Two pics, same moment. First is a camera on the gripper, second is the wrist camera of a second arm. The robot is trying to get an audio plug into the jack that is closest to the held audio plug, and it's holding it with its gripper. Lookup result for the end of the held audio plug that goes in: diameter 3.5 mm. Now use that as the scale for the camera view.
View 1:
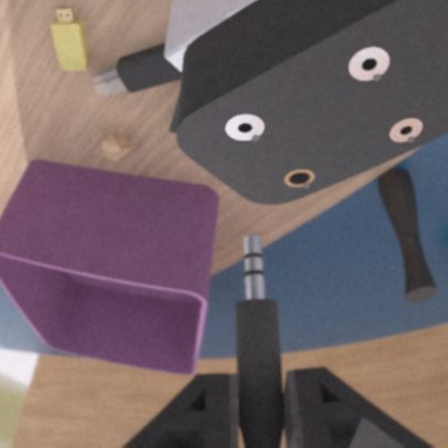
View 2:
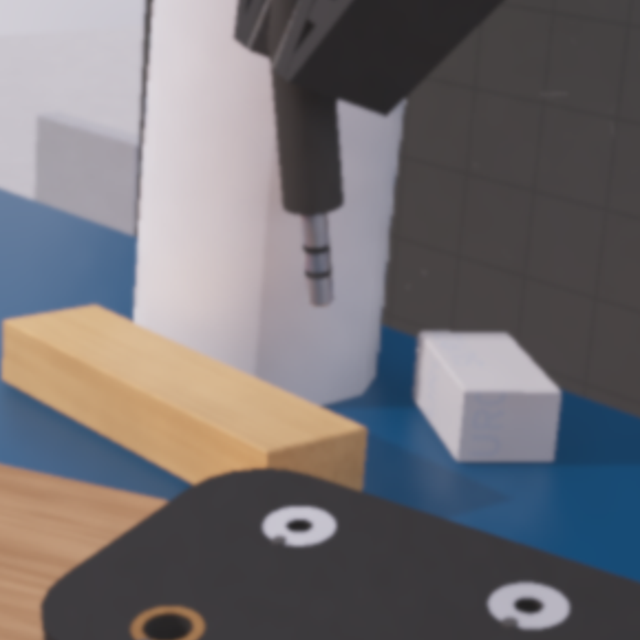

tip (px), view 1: (252, 236)
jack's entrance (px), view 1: (245, 127)
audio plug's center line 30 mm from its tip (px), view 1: (260, 388)
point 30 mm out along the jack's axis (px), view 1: (252, 233)
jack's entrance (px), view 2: (299, 526)
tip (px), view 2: (320, 303)
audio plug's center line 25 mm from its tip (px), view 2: (306, 122)
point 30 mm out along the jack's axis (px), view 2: (292, 328)
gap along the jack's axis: 33 mm
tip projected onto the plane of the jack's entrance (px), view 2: (326, 519)
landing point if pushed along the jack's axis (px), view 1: (243, 116)
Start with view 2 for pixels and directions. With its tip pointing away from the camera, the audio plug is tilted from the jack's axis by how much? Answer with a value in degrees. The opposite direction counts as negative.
1
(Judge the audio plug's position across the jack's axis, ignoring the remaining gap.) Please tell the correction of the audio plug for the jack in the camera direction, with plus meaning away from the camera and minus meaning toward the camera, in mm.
-2 mm
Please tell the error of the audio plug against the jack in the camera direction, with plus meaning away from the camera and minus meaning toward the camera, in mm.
+2 mm
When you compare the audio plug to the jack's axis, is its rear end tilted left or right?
left
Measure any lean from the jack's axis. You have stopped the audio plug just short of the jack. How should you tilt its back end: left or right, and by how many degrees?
Right, 3°
